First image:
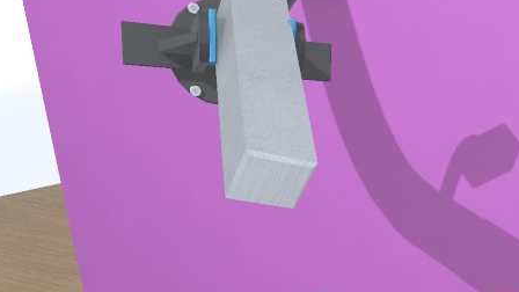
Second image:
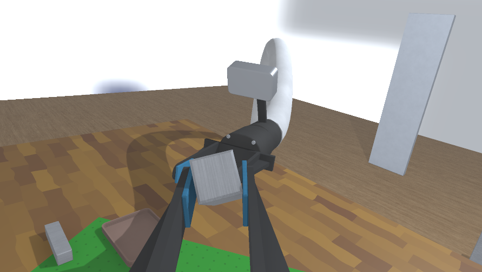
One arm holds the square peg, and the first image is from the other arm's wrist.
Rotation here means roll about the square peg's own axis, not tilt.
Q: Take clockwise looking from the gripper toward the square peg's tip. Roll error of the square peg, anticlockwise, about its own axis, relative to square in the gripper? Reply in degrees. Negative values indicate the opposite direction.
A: 13.3
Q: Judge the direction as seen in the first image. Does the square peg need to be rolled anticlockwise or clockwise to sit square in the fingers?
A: anticlockwise
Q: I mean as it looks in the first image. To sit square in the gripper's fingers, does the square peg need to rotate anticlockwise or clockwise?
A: anticlockwise
